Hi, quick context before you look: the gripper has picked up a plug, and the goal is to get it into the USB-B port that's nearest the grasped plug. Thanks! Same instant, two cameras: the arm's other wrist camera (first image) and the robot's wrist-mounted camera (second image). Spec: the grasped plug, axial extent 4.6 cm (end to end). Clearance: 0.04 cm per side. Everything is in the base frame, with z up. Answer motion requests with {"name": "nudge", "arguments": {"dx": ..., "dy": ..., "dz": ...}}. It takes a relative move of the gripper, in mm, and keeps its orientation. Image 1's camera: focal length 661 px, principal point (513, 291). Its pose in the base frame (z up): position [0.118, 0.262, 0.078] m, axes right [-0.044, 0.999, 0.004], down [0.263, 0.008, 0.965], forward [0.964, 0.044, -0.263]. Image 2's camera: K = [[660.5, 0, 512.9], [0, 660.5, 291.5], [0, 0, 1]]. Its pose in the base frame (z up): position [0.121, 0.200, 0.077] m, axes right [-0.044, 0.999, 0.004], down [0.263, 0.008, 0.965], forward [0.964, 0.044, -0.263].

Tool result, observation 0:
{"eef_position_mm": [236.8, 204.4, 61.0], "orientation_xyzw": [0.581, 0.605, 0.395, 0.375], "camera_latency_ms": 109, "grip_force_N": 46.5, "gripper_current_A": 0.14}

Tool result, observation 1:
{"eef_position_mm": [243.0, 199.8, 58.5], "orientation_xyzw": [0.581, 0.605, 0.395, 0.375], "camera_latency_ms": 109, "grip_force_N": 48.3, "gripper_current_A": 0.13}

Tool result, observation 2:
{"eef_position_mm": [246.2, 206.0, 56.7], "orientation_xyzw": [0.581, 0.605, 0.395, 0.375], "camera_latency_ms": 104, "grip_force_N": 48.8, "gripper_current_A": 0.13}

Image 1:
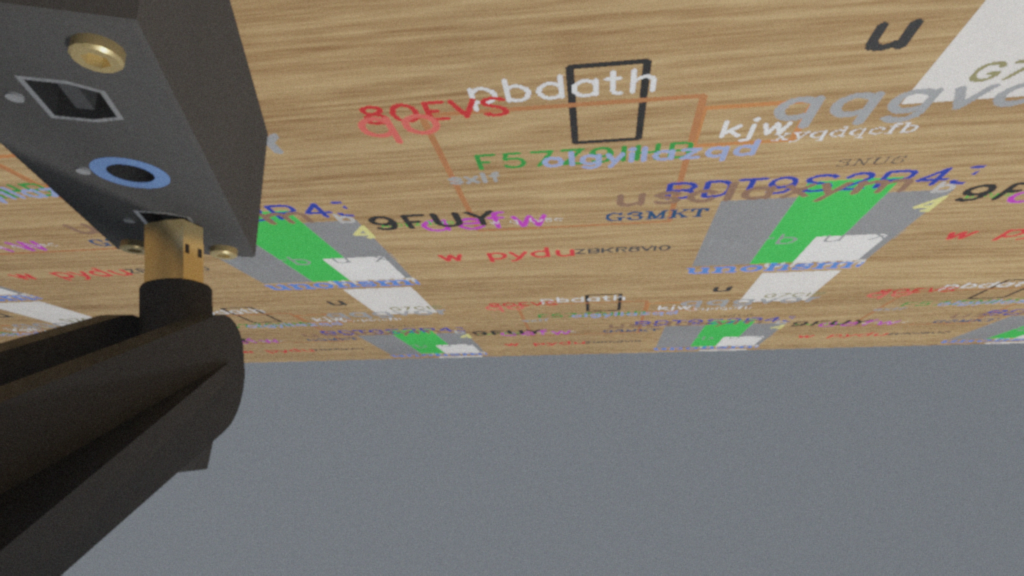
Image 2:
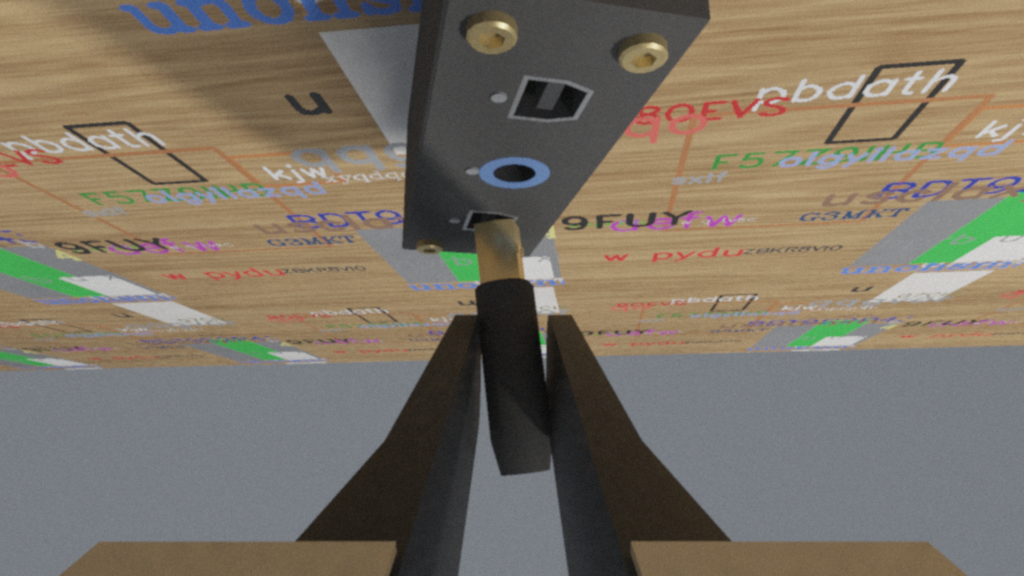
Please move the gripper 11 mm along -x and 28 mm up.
{"name": "nudge", "arguments": {"dx": -11.0, "dy": 0.0, "dz": 28.0}}

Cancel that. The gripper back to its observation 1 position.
{"name": "nudge", "arguments": {"dx": -3.2, "dy": -6.2, "dz": 1.8}}
